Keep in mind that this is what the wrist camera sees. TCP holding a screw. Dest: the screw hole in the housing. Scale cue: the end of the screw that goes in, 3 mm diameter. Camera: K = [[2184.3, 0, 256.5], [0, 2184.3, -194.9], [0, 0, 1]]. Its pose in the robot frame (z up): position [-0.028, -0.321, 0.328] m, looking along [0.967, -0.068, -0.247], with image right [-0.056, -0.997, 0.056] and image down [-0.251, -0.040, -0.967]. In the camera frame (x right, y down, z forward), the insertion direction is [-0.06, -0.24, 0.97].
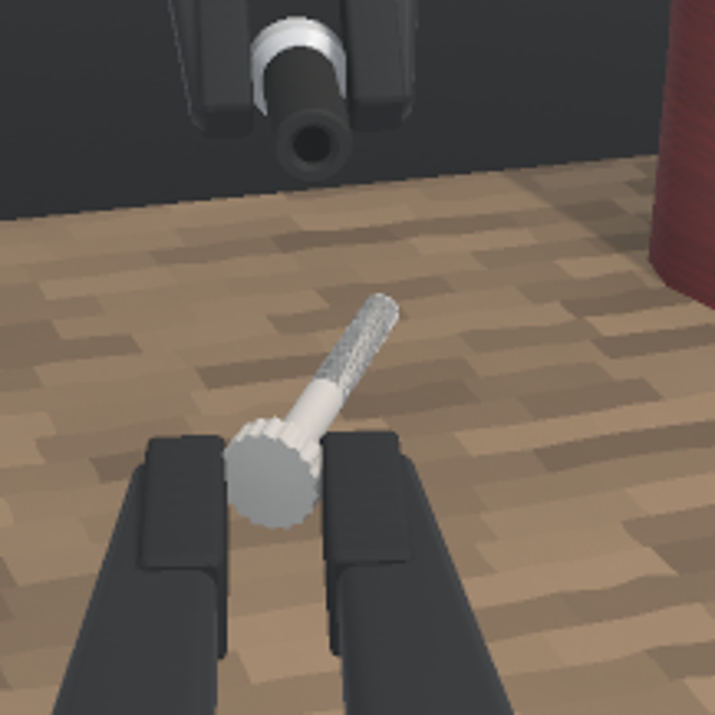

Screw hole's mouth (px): [313, 147]
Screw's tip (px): [381, 310]
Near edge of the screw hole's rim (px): [309, 130]
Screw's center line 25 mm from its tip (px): [275, 469]
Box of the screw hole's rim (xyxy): [294, 129, 332, 165]
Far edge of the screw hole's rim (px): [317, 165]
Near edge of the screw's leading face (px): [378, 292]
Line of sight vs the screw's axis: 32°
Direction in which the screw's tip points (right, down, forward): [0.34, -0.23, 0.91]
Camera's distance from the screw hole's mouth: 21.7 cm
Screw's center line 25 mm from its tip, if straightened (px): [422, 479]
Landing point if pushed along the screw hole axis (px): [334, 113]
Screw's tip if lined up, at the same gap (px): [355, 351]

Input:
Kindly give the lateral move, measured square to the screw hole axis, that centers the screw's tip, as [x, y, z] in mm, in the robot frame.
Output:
[0.0, 1.9, -3.7]

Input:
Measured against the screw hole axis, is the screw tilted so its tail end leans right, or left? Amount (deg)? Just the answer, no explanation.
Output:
Left, 23°

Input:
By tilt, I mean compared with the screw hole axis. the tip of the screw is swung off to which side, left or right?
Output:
right

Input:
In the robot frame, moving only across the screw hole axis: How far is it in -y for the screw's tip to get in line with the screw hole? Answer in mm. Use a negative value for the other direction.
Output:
-1.9

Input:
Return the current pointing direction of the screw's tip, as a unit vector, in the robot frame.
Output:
[0.92, -0.40, 0.02]

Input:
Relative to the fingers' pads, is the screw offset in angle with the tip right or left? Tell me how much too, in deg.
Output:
Right, 21°

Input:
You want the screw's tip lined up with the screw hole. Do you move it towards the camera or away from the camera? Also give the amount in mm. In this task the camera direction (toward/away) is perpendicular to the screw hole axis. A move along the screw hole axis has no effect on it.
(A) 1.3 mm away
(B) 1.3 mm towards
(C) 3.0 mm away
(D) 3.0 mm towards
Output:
C

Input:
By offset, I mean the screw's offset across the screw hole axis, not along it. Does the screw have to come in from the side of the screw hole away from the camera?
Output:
No

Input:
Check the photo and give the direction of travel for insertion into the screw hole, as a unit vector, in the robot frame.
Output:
[1.00, 0.00, -0.01]
